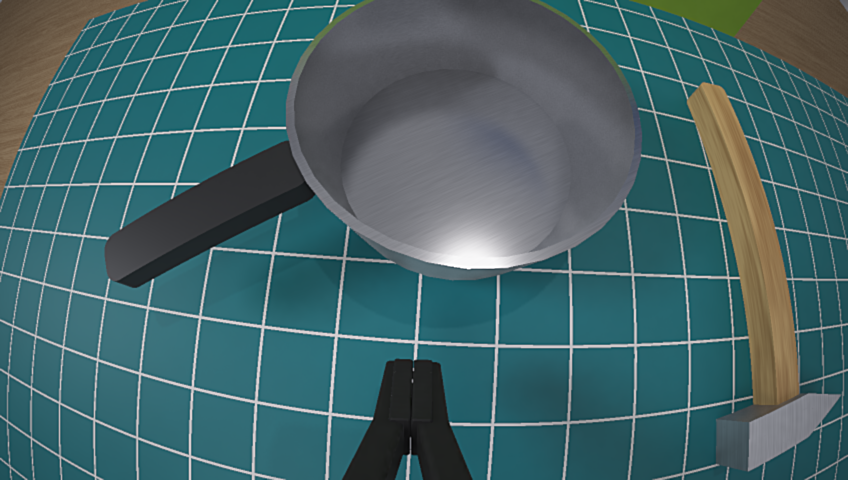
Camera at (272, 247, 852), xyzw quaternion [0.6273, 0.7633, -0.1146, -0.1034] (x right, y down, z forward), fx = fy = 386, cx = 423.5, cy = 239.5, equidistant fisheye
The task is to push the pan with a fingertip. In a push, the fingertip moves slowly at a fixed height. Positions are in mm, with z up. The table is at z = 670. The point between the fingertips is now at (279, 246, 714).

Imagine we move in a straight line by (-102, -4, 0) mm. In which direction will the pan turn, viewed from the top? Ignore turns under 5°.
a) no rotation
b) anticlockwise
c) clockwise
a

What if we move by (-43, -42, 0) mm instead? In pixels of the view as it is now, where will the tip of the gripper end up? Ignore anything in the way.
(327, 241)

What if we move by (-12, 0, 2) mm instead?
(419, 344)

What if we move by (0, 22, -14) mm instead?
(468, 387)
